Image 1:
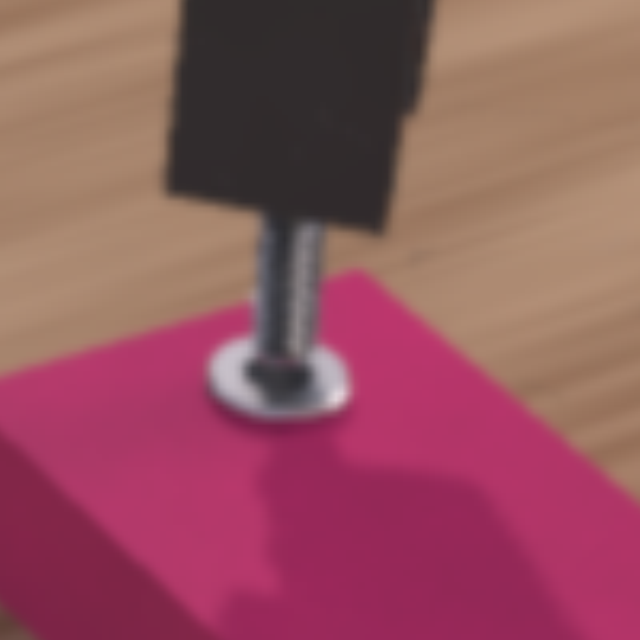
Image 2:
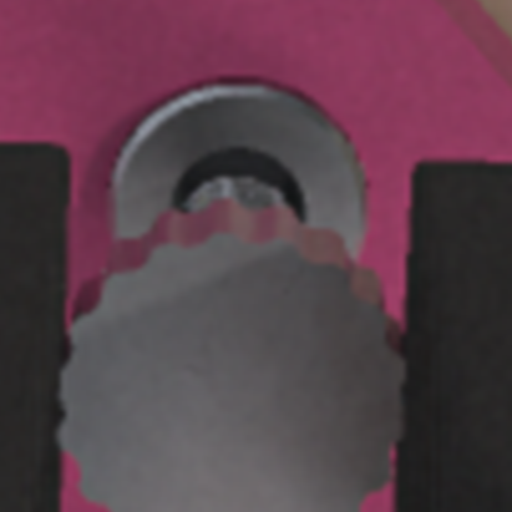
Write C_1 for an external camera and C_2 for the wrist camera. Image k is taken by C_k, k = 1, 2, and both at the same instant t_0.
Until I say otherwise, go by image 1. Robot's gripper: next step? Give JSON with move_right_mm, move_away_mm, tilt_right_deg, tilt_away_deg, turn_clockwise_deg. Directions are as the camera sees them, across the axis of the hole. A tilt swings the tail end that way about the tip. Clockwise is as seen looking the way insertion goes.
{"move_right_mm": -0.3, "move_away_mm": 0.1, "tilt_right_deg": 0, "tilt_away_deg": 0, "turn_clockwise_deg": 0}
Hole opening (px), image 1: [278, 372]
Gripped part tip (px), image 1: [283, 348]
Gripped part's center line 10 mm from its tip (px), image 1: [290, 248]
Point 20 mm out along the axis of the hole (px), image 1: [293, 171]
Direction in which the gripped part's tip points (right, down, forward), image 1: [-0.10, 0.73, 0.68]
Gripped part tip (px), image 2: [235, 234]
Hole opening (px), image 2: [237, 213]
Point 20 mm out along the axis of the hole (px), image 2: [234, 340]
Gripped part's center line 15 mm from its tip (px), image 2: [233, 329]
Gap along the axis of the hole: 3 mm
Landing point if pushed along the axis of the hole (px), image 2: [236, 219]
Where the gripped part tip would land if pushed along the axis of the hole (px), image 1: [282, 373]
